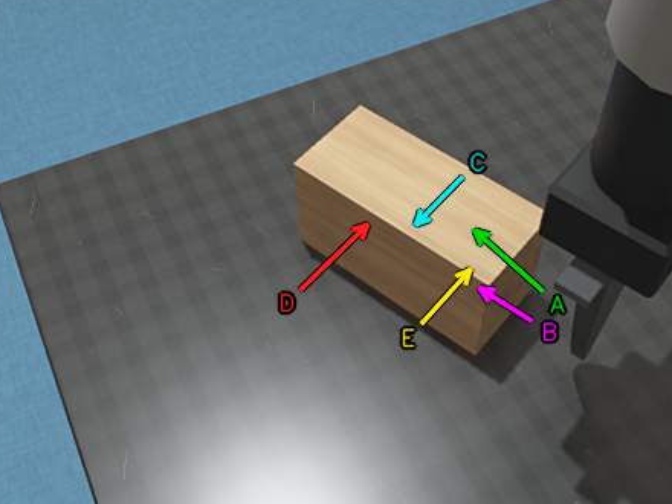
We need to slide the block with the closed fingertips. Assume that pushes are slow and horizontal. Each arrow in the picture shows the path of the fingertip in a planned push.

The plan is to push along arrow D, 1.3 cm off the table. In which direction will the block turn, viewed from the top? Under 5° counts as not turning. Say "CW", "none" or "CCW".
CW
